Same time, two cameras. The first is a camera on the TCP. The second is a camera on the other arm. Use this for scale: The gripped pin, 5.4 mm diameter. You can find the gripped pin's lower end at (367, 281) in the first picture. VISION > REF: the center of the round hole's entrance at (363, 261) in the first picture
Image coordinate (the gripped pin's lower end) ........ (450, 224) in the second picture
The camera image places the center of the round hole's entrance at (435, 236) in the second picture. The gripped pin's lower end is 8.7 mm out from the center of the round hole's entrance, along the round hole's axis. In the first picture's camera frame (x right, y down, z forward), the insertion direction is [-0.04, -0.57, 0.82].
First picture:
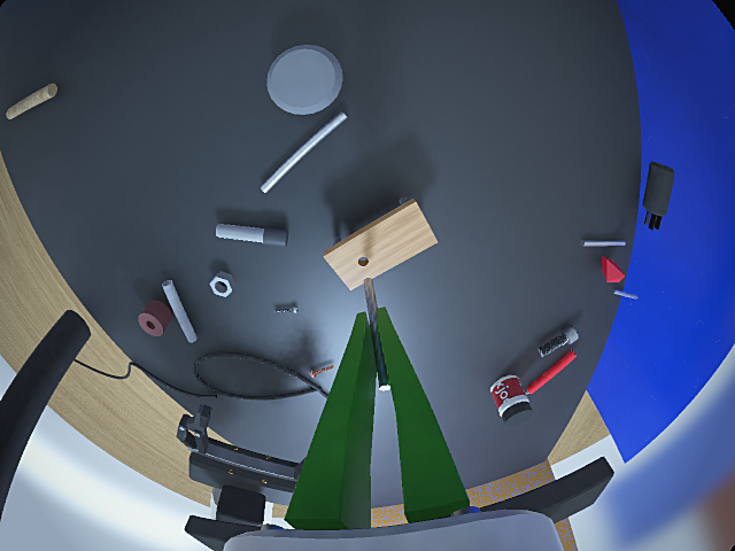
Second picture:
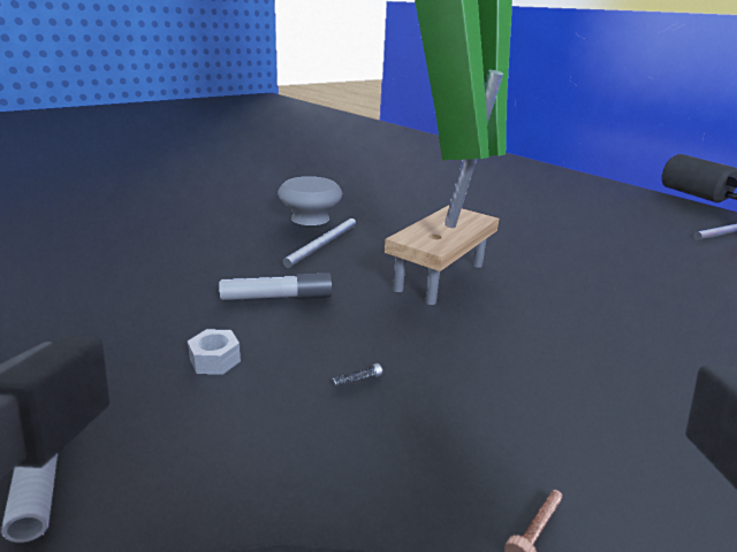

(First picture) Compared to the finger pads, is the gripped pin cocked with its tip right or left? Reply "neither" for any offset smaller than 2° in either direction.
neither
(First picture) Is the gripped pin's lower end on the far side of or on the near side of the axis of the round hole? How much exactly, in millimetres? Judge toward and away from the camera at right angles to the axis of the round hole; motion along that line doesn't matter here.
Far side, 8 mm
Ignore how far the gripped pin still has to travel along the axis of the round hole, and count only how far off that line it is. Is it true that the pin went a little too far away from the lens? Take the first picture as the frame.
Yes
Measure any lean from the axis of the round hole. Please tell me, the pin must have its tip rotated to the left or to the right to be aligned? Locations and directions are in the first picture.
To the right.
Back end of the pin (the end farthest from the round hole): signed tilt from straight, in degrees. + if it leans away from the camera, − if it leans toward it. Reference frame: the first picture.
11°
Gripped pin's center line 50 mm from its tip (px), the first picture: (380, 356)
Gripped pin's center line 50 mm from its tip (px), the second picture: (483, 115)
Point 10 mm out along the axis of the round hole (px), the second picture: (437, 216)
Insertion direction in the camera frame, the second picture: [-0.05, 0.89, 0.45]
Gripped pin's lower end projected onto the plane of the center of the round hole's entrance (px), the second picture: (447, 243)
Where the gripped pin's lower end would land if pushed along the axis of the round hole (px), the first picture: (366, 273)
